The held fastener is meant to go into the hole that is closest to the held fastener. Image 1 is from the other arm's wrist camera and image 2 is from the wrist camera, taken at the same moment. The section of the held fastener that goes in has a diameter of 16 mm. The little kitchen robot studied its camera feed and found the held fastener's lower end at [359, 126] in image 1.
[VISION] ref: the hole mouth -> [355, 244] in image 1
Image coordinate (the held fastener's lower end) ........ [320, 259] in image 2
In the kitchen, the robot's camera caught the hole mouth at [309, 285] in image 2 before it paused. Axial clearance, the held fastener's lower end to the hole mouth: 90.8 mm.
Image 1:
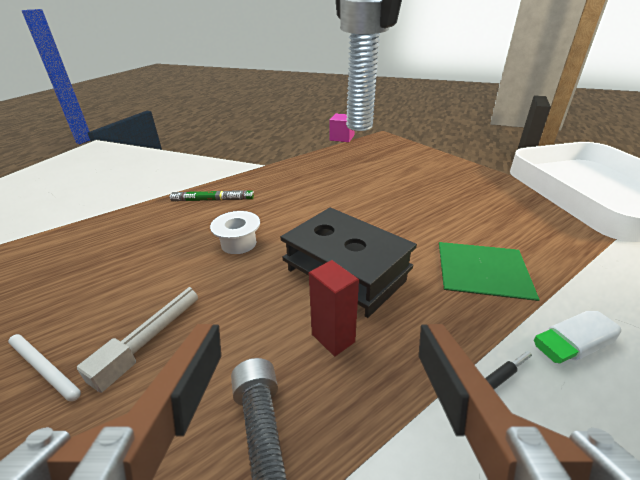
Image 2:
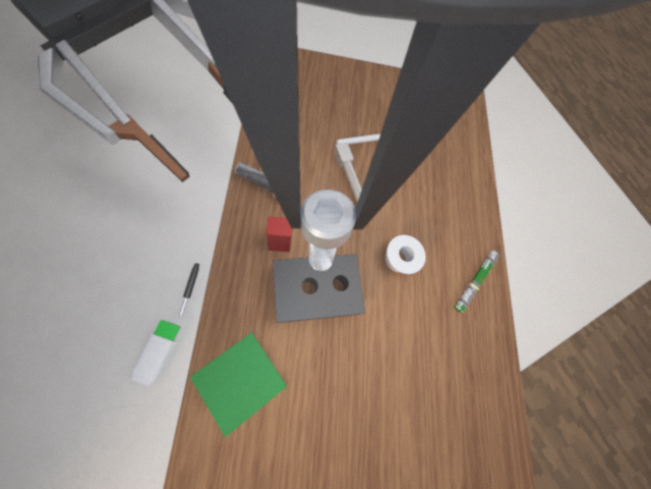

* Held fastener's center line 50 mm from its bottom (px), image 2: [326, 227]
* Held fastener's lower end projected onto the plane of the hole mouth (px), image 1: [354, 248]

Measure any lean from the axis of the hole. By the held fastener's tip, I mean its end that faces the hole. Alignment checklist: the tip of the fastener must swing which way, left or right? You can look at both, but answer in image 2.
left

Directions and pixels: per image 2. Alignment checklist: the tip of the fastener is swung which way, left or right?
right

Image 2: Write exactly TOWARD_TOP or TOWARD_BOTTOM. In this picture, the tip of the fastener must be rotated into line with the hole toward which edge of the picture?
TOWARD_TOP

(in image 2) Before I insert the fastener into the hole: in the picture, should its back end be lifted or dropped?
Dropped
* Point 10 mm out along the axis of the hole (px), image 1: [355, 233]
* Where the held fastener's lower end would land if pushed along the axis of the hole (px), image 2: [307, 281]
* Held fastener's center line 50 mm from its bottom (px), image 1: [364, 31]

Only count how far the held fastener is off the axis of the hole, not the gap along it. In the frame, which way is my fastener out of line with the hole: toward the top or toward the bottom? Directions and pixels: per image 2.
top

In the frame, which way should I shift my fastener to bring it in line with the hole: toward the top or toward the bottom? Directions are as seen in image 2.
bottom
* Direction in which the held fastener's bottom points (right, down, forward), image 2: [-0.04, 0.37, 0.93]
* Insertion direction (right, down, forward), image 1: [0.02, 0.82, 0.57]
